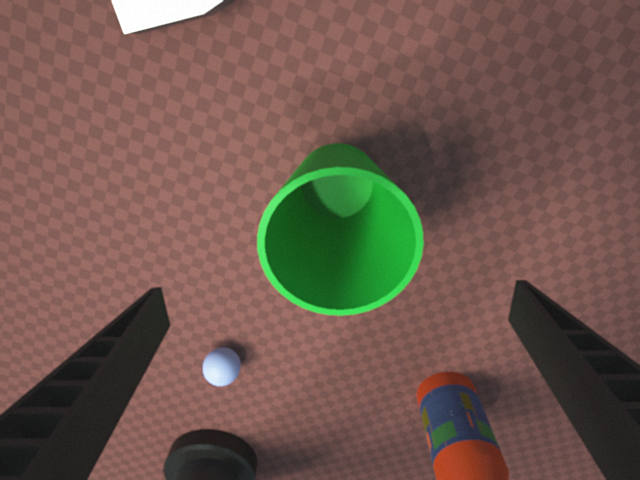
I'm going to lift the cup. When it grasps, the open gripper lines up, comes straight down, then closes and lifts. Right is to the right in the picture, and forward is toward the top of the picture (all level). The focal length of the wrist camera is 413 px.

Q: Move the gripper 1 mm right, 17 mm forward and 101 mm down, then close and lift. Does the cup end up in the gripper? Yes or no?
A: No
